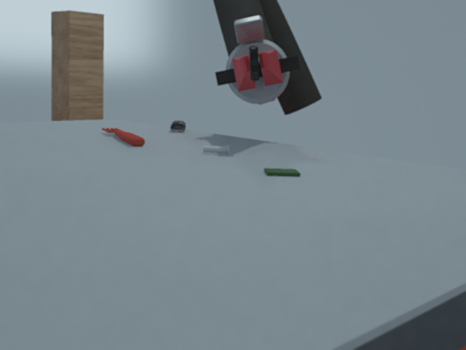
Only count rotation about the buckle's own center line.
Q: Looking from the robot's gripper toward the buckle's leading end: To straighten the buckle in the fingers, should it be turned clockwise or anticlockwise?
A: Clockwise

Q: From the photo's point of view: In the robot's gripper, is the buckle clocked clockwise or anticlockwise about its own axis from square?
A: Clockwise
